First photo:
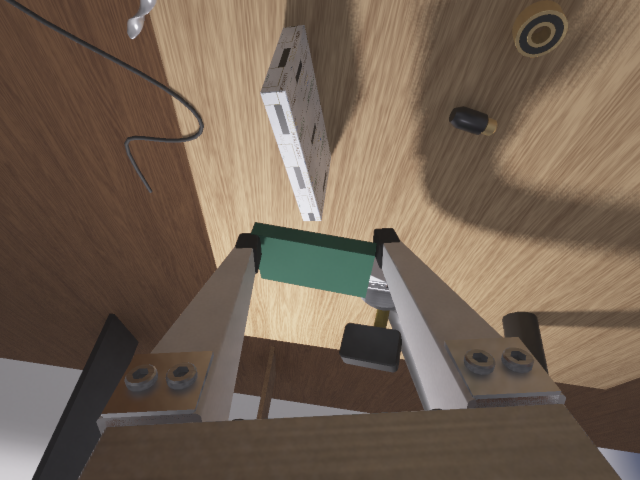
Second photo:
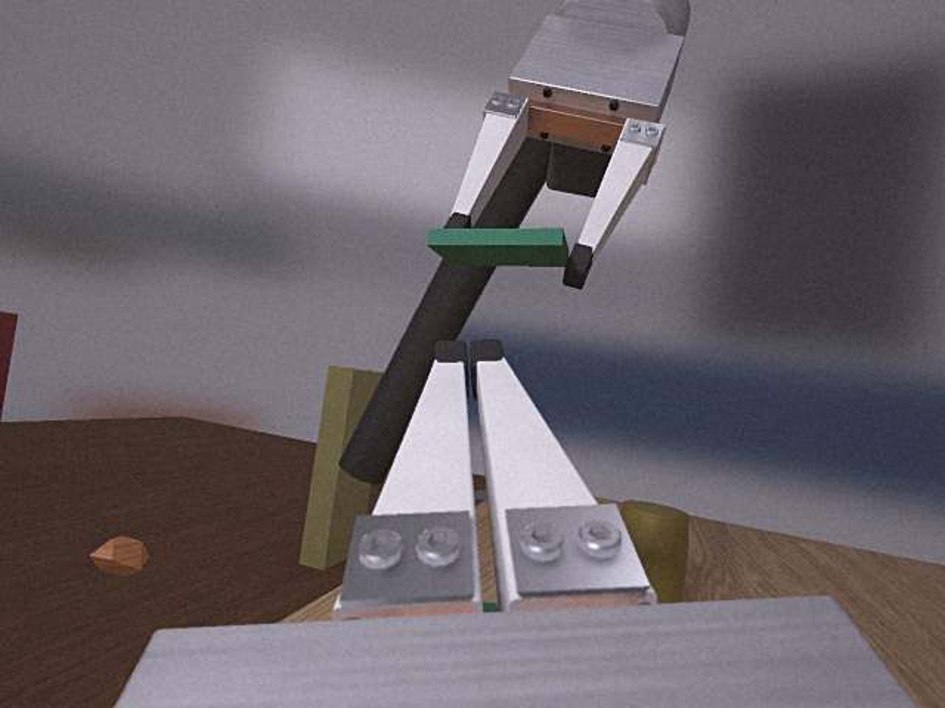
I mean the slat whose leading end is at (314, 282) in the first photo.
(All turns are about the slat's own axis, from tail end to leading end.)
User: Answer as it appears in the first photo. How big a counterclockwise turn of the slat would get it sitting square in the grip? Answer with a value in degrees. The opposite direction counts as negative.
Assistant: +14.6
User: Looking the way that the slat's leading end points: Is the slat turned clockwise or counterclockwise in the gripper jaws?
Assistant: Clockwise
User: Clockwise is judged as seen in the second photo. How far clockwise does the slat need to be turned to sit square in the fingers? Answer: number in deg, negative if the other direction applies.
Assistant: +14.6
